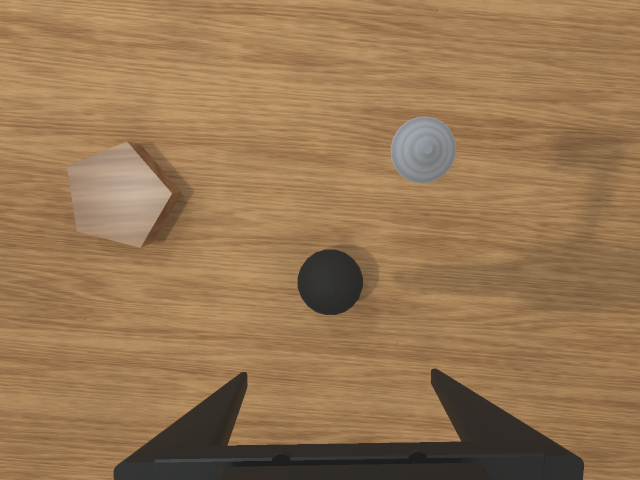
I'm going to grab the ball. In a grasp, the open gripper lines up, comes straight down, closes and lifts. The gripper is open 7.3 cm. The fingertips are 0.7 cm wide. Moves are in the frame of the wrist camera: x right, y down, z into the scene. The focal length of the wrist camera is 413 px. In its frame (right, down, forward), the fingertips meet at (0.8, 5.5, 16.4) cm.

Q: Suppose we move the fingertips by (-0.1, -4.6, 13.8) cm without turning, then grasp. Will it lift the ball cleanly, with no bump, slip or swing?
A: No

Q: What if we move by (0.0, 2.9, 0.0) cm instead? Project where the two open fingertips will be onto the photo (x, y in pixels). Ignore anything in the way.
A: (247, 452) and (430, 449)

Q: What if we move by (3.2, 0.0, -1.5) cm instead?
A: (327, 393) and (529, 389)

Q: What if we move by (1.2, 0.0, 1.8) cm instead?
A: (282, 365) and (447, 362)

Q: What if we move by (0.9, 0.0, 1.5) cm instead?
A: (273, 368) and (441, 365)

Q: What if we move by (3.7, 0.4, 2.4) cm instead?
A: (337, 370) and (498, 367)

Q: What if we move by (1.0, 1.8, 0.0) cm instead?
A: (272, 424) and (456, 421)

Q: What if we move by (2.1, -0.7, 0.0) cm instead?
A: (299, 360) and (482, 357)
